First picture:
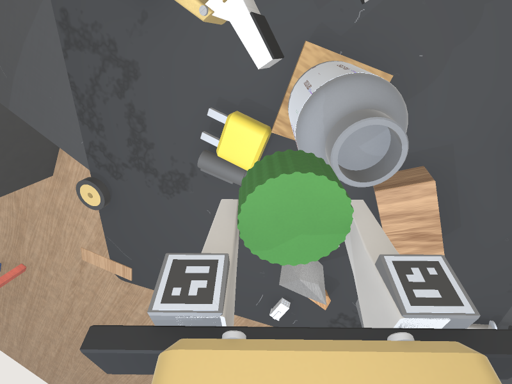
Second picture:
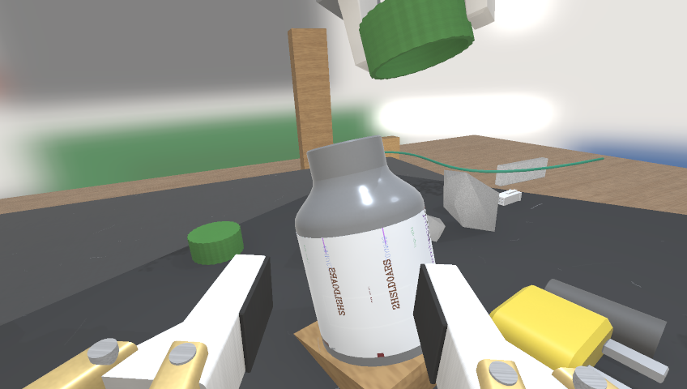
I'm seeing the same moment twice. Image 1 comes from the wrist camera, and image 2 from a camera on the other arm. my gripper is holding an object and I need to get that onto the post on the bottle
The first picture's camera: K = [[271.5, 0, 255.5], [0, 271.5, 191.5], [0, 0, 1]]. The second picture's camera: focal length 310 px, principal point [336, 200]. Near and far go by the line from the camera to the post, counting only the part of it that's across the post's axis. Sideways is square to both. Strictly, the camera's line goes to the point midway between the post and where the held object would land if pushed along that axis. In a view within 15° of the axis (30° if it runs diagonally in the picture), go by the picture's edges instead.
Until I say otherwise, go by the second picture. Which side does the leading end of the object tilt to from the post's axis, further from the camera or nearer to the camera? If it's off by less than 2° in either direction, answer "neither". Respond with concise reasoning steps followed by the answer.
Leading end at [419, 60]
10 mm back along its center line: [413, 34]
If it were straight, that would be at [415, 33]
The difference has a component of 0.1 px further from the camera
At about 0.96 px/mm, that's 0.1 / 0.96 = 0.1 mm
Its back end leans asin(0.1 / 10) = 1° that way, so its leading end points nearer to the camera
Answer: neither
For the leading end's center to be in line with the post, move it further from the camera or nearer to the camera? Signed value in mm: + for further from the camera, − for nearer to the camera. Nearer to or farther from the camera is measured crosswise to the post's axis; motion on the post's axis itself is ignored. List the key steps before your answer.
The second picture: leading end at [419, 60], post at [343, 143]
The first picture: leading end at [288, 196], post at [369, 155]
Let g be the gap along the axis, d the offset away from the second picture's camera, and s the offset to the right in the second picture
s ≈ 37.3 mm
In the second picture it looks 24.5 mm out along the axis: 1.0 g - 0.04 d + 0.01 s = 24.5
In the first picture it looks -5.7 mm out along the axis: 0.52 g + 0.82 d - 0.25 s = -5.7
Solving: g = 23.7 mm, d = -10.6 mm
Answer: 10.6
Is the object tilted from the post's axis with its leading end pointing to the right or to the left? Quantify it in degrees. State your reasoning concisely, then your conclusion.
Leading end at [419, 60]
10 mm back along its center line: [413, 34]
If it were straight, that would be at [415, 33]
The difference has a component of 1.3 px to the left
At about 2.75 px/mm, that's 1.3 / 2.75 = 0.5 mm
Its back end leans asin(0.5 / 10) = 3° that way, so its leading end points to the right
Answer: 3° right
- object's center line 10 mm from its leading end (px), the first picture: [292, 210]
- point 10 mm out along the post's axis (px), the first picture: [377, 164]
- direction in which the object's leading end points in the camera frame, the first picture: [-0.02, -0.51, 0.86]
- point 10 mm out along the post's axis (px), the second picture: [338, 121]
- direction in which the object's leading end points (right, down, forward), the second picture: [0.26, 0.96, 0.11]
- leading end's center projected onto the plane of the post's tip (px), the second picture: [430, 122]
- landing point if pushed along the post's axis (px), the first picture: [284, 169]
